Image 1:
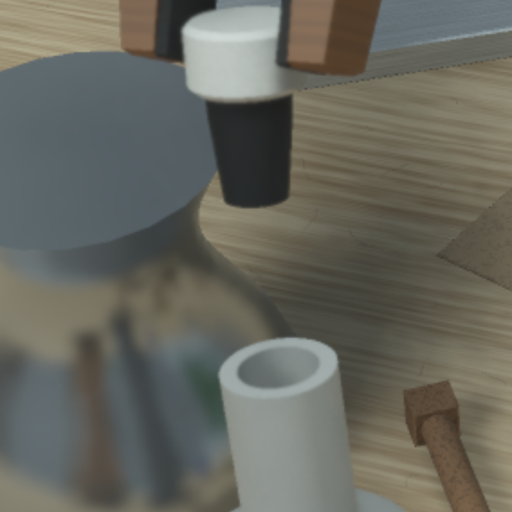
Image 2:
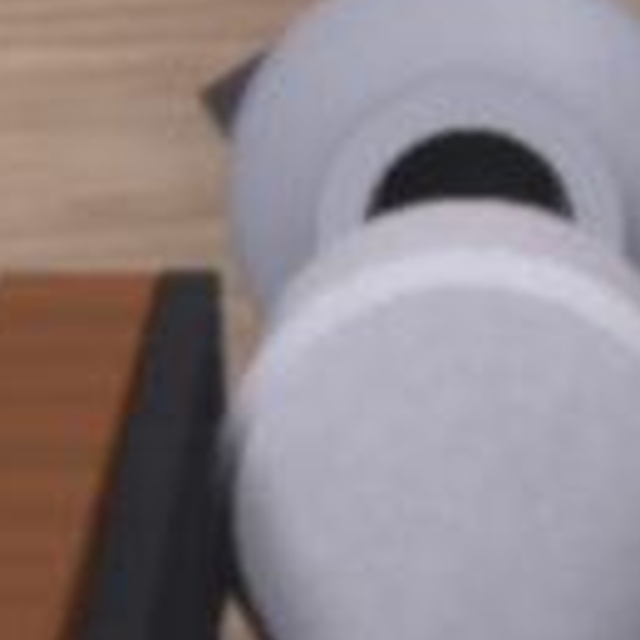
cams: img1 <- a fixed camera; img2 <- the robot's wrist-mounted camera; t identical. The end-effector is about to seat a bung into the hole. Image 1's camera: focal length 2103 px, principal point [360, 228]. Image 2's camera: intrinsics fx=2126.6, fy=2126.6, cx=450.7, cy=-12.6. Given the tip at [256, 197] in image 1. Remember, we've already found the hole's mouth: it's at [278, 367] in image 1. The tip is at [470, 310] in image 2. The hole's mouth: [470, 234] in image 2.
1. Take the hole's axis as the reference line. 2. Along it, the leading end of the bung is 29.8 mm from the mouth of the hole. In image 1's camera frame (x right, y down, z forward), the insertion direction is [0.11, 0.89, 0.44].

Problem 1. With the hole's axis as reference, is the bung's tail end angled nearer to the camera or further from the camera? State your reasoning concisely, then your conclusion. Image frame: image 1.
Tip at [256, 197]
20 mm back along its center line: [247, 72]
If it were straight, that would be at [238, 77]
The difference has a component of 5.1 px further from the camera
At about 2.42 px/mm, that's 5.1 / 2.42 = 2.1 mm
Its tail end leans asin(2.1 / 20) = 6° that way, so its tip points nearer to the camera
=> Further
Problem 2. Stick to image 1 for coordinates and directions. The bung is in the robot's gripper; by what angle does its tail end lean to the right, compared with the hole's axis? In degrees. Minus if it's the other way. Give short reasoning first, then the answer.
Tip at [256, 197]
20 mm back along its center line: [247, 72]
If it were straight, that would be at [238, 77]
The difference has a component of 9.3 px to the right
At about 6.66 px/mm, that's 9.3 / 6.66 = 1.4 mm
Its tail end leans asin(1.4 / 20) = 4° that way, so its tip points to the left
=> +4
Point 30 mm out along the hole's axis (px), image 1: [253, 199]
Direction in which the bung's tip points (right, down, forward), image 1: [0.05, 0.94, 0.33]
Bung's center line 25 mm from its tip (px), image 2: [469, 482]
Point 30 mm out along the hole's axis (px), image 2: [471, 289]
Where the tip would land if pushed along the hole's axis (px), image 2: [469, 251]
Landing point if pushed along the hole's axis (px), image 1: [281, 364]
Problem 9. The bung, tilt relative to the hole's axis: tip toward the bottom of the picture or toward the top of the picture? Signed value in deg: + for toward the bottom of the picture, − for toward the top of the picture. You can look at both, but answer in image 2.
-7
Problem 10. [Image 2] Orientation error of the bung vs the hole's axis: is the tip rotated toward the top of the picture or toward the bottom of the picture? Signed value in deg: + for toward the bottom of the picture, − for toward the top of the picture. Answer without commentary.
-7
